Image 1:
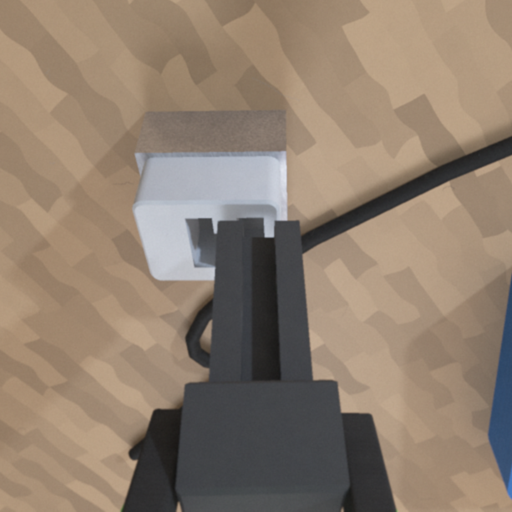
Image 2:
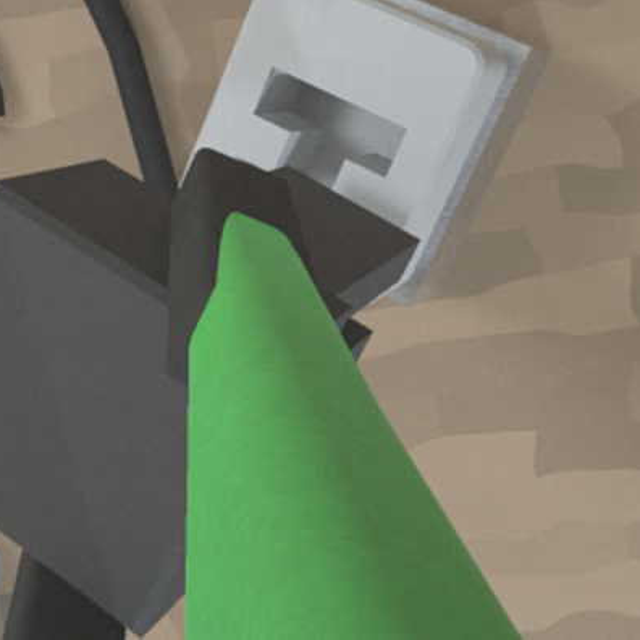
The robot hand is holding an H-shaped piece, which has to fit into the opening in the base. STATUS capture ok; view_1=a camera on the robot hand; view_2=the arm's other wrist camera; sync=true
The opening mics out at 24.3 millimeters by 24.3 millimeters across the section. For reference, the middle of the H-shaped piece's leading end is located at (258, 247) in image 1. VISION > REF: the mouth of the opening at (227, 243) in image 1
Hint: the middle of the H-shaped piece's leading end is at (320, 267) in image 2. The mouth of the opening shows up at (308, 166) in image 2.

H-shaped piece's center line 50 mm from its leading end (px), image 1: (260, 413)
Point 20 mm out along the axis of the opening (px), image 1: (222, 295)
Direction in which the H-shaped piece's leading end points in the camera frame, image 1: [-0.03, -0.69, 0.72]
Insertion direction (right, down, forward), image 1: [0.01, -0.69, 0.72]
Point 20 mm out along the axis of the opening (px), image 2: (263, 176)
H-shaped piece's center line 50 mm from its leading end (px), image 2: (170, 352)
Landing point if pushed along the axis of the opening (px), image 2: (342, 257)
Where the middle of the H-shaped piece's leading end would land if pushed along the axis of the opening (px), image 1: (259, 220)

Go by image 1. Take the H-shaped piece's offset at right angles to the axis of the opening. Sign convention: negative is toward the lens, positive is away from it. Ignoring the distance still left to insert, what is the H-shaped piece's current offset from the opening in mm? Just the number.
-12

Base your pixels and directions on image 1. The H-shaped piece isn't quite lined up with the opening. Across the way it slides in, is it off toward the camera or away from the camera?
toward

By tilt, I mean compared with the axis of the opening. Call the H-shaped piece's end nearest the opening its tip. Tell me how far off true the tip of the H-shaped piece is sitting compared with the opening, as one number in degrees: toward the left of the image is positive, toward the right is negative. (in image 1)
2.5°

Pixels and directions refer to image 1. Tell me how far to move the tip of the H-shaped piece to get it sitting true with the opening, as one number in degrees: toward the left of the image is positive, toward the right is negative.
-2.5°

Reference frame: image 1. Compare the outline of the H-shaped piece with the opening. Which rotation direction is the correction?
Counterclockwise

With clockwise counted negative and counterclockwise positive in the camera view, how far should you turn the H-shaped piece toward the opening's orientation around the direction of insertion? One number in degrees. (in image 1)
+3.0°

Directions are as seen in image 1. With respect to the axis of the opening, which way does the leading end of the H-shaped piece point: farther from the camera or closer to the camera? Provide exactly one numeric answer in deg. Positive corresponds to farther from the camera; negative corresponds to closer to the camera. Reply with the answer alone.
0.2
